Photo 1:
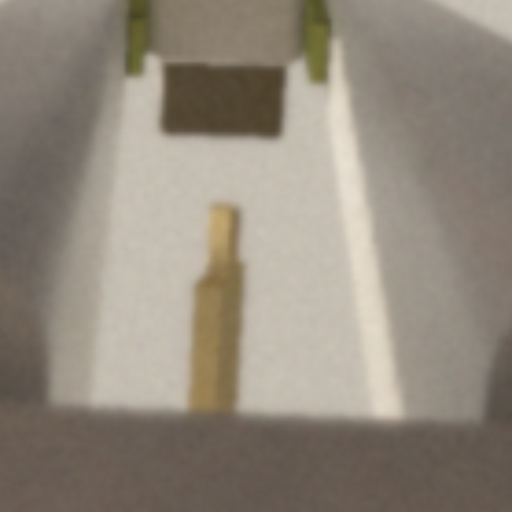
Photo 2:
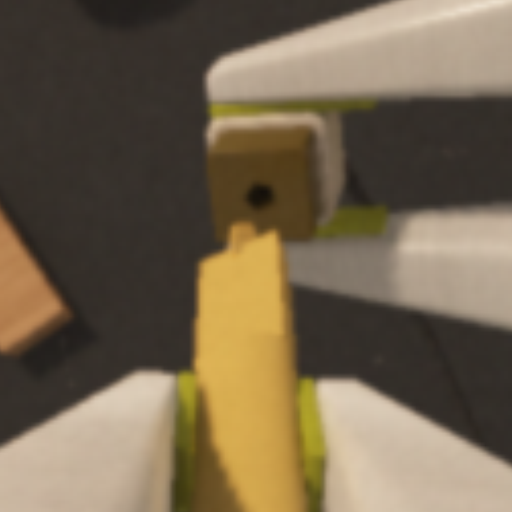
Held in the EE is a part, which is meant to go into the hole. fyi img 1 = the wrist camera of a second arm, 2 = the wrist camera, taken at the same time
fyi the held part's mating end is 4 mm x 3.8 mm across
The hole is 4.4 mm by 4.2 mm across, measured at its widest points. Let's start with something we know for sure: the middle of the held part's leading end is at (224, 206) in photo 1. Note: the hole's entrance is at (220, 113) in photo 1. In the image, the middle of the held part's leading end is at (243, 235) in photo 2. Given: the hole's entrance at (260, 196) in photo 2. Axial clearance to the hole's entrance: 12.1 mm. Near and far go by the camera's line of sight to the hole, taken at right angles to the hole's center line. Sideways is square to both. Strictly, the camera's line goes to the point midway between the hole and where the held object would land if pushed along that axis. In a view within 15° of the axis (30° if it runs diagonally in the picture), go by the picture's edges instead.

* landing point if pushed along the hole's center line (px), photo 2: (257, 203)
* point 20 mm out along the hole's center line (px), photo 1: (213, 266)
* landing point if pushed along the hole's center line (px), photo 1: (228, 112)
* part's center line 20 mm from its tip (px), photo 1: (215, 365)
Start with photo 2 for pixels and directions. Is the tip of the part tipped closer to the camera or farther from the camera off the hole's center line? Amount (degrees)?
farther, 5°
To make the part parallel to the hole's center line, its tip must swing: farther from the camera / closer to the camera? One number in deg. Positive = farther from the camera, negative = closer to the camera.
-5
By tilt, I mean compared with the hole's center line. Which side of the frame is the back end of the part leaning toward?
Right
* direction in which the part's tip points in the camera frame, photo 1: [0.04, -0.98, -0.17]
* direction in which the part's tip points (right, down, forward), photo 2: [0.02, -0.48, 0.88]
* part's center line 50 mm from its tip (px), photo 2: (246, 398)
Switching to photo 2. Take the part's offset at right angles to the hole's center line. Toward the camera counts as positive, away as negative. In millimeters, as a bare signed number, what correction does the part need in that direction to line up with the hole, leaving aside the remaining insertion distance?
1.1
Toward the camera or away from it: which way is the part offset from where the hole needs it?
Away
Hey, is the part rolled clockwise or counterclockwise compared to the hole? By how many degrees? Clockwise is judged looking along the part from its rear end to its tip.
Hard to tell from this view: somewhere between 7° counterclockwise and 40° counterclockwise. I'd look again from closer, or from another side.
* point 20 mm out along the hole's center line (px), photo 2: (235, 251)
